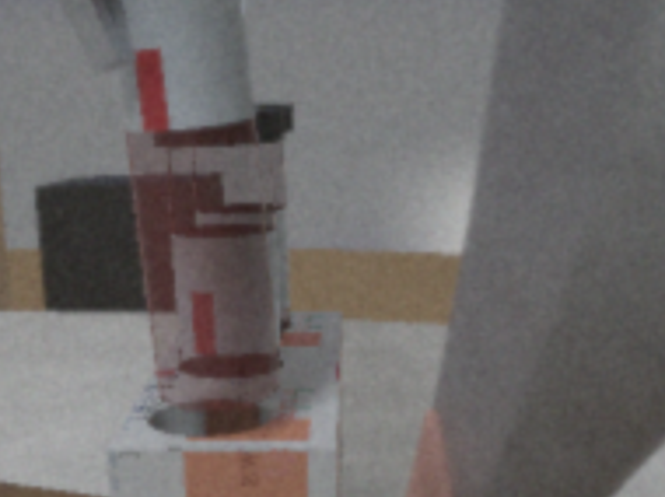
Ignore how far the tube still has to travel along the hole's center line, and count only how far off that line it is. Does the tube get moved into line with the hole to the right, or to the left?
left
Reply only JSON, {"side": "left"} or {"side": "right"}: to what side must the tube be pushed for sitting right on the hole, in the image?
{"side": "left"}
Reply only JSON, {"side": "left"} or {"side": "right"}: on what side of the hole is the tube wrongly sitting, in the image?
{"side": "right"}
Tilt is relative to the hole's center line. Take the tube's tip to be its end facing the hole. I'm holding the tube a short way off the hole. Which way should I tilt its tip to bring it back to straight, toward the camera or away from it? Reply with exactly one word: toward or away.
toward
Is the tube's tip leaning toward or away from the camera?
It's leaning away from the camera.
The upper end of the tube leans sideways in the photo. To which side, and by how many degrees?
Left, 3.1°
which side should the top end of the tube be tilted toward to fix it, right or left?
right
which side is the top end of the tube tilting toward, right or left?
left
